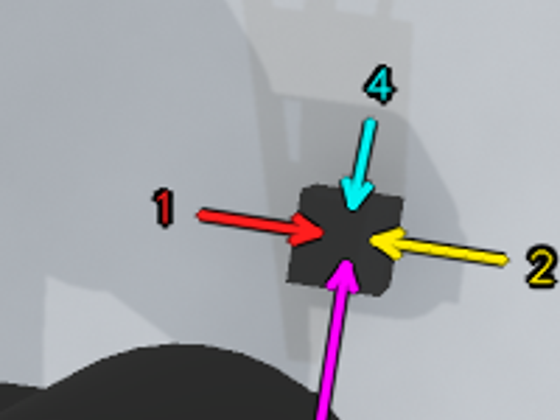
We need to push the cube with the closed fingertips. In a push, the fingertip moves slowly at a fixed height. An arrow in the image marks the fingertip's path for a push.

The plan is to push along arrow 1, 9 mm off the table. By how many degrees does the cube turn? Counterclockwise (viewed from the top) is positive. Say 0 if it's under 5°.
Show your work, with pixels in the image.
The push goes from (202, 215) to (317, 232).
In the image, it goes mostly right.
The center of mass is at (347, 238).
The push's line passes through the center of mass.
Pushing right, through the center of mass, slides it with almost no turn.
Answer: 0
